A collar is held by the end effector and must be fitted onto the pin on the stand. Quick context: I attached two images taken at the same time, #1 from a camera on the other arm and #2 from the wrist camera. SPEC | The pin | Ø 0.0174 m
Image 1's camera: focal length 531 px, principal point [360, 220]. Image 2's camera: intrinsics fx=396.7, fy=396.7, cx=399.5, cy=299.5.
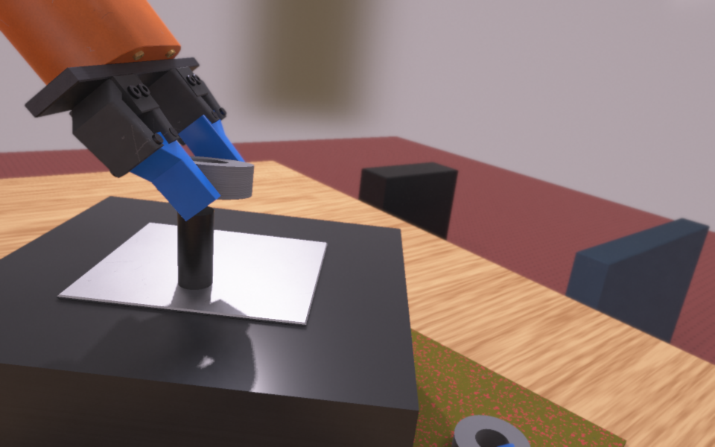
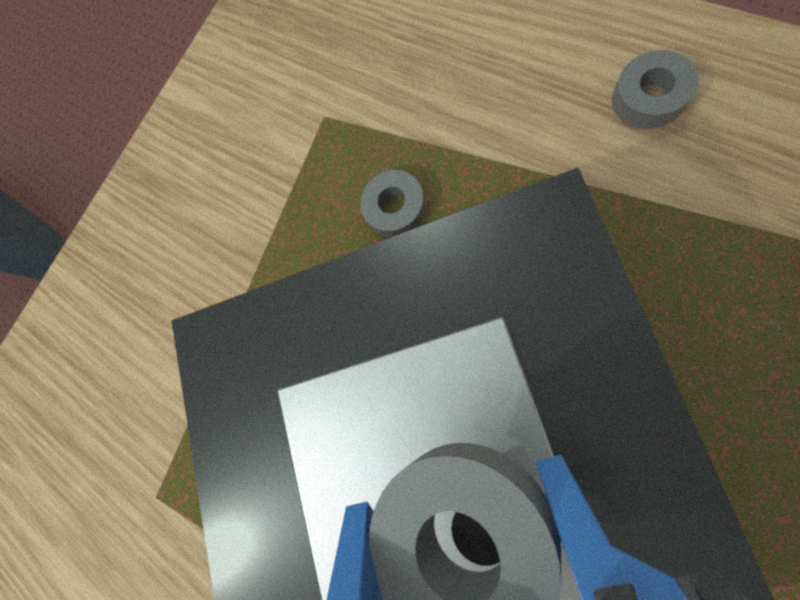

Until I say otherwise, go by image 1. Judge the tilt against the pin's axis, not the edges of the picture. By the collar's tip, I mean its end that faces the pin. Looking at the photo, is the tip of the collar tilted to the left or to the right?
To the left.
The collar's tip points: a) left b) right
a
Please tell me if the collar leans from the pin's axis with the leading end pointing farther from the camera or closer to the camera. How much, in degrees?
9° closer
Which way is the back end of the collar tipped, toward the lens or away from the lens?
Away from the lens
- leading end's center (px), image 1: [205, 192]
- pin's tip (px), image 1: [195, 210]
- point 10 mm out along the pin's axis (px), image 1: [196, 190]
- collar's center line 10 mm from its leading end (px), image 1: [206, 171]
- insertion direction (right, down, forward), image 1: [-0.11, 0.94, 0.33]
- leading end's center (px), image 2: [470, 529]
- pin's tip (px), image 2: [481, 532]
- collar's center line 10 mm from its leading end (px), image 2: [461, 547]
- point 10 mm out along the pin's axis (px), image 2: [480, 547]
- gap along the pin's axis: 9.2 mm
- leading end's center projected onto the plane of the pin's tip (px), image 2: [472, 517]
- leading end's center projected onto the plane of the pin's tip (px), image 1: [205, 210]
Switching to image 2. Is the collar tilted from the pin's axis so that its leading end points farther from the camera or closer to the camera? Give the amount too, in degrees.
4° closer
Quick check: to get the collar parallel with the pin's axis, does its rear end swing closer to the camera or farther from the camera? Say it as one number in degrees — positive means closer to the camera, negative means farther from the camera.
4
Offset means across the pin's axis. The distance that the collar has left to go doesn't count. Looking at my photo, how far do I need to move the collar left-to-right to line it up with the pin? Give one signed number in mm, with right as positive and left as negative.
+3.0 mm
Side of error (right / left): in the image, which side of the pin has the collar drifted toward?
Left
